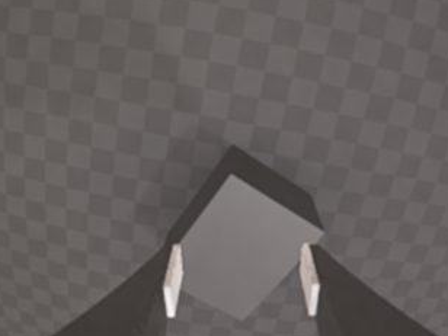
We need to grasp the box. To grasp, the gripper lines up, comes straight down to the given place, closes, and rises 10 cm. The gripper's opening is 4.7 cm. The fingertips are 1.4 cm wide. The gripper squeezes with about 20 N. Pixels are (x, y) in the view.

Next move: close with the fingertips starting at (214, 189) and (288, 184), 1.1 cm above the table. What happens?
A finger hits the box on the way in.
